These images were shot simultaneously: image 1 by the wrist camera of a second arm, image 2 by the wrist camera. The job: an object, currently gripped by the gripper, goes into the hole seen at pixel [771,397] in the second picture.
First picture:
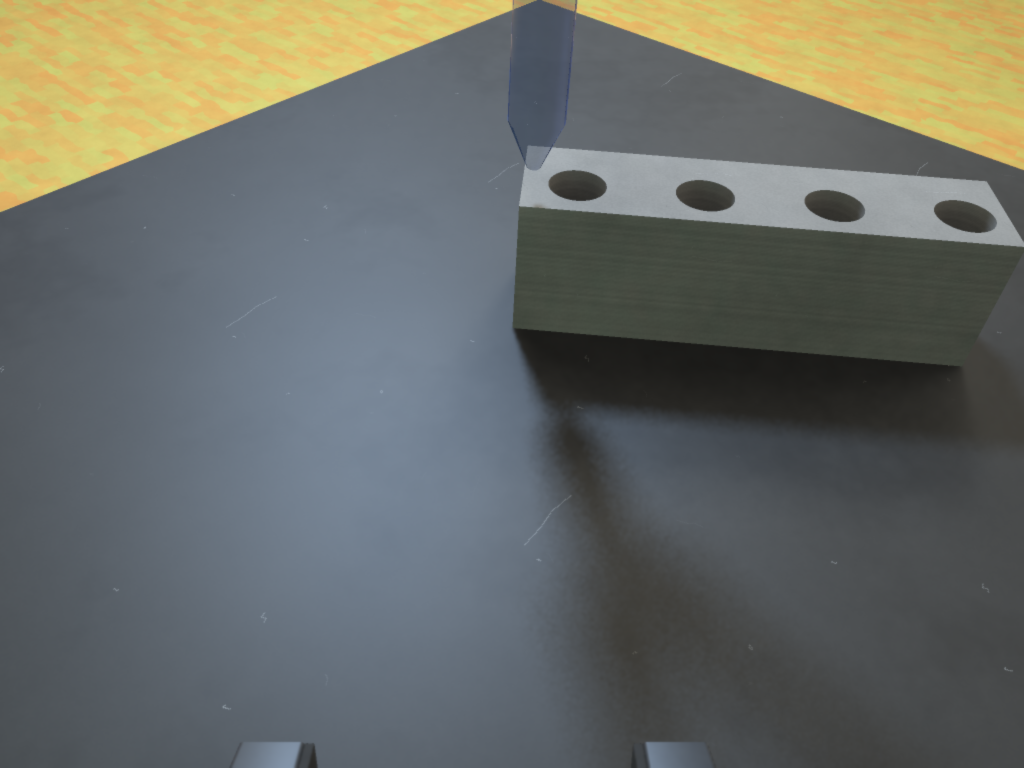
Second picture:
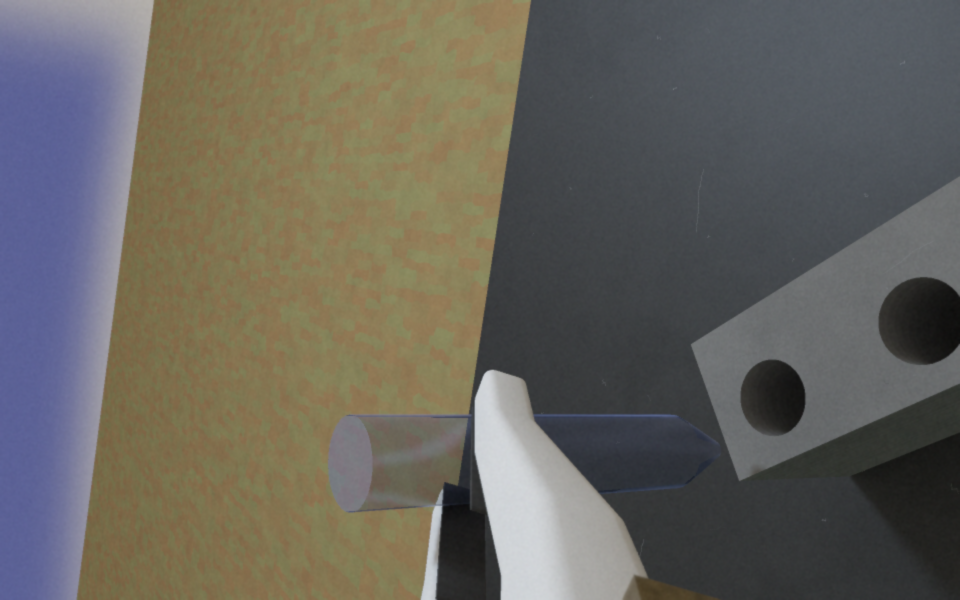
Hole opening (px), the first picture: (577, 185)
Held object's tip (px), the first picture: (533, 166)
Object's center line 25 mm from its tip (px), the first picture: (538, 98)
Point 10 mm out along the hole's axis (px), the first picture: (580, 160)
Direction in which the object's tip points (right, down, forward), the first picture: [-0.04, 0.71, 0.70]
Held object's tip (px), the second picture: (714, 449)
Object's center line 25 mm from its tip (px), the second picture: (652, 452)
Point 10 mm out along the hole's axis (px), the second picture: (748, 396)
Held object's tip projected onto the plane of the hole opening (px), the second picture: (739, 449)
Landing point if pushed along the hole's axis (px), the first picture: (531, 195)
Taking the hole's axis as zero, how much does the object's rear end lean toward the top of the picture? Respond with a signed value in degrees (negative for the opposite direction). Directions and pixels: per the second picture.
-1
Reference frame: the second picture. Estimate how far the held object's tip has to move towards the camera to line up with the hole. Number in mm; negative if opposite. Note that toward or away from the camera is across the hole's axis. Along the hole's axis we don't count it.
+11.2
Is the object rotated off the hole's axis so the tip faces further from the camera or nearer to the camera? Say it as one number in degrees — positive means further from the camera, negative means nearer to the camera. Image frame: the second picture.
+1
